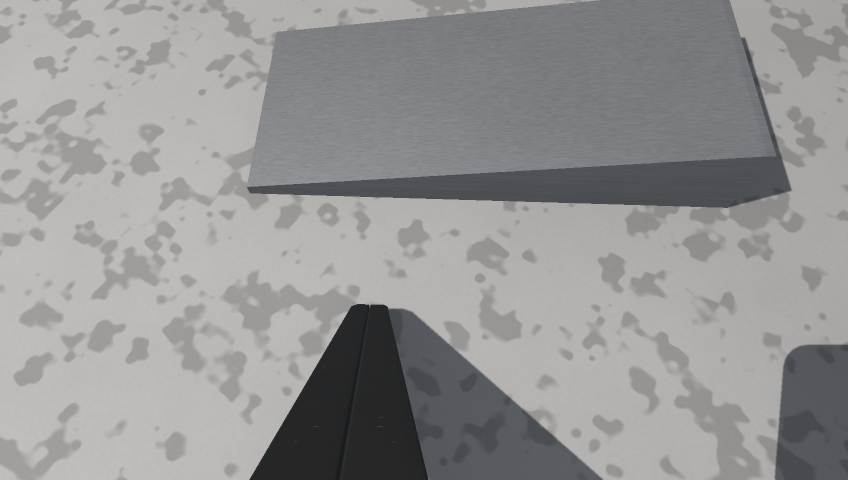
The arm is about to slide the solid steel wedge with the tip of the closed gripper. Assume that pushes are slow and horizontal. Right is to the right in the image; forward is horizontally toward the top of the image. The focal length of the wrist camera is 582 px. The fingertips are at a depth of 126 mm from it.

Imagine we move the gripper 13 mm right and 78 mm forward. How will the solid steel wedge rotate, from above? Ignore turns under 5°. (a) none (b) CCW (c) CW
c
